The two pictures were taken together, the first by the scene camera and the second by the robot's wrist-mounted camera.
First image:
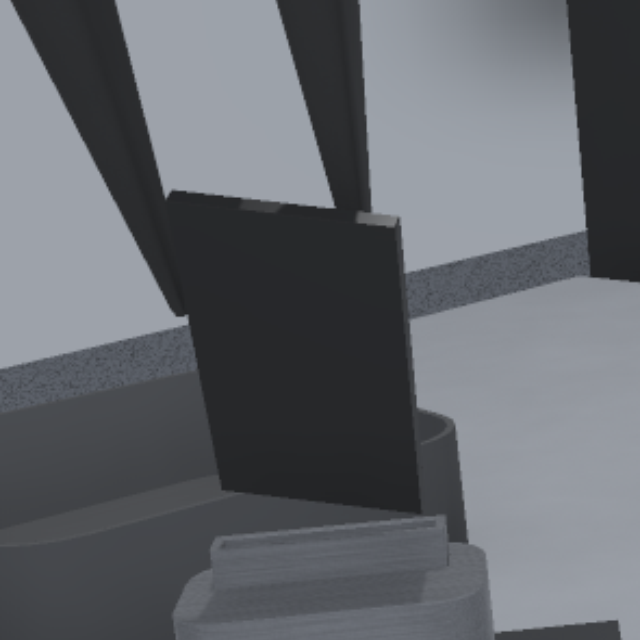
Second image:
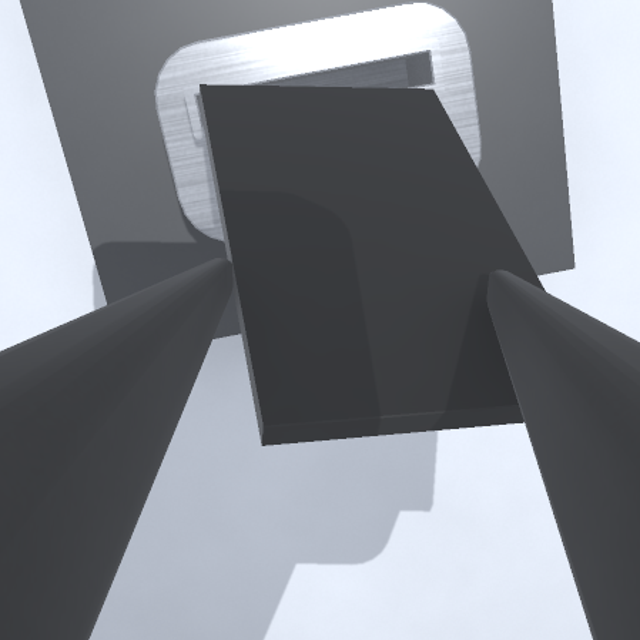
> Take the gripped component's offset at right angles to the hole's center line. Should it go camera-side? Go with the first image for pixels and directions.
No.
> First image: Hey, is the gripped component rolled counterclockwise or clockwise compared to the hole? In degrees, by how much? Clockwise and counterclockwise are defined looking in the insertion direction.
clockwise, 13 deg
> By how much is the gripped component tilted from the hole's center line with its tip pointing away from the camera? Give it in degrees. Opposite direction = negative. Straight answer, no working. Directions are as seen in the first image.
30
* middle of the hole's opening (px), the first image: [329, 532]
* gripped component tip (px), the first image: [324, 496]
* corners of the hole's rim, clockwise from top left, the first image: [224, 538], [435, 518], [434, 526], [220, 547]
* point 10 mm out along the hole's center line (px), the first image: [324, 491]
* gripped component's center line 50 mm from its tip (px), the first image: [300, 335]
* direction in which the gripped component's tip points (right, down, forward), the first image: [-0.07, 0.70, 0.72]
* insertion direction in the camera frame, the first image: [0.06, 0.96, 0.29]
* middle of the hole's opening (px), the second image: [315, 89]
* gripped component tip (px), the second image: [319, 95]
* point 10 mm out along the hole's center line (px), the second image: [318, 88]
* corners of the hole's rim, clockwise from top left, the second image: [195, 95], [429, 51], [433, 83], [203, 126]
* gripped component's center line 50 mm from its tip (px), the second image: [378, 255]
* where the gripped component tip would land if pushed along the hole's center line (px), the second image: [317, 95]
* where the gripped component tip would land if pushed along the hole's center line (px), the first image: [328, 534]
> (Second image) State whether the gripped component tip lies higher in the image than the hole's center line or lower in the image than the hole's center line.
lower
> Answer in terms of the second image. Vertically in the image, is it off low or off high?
Low
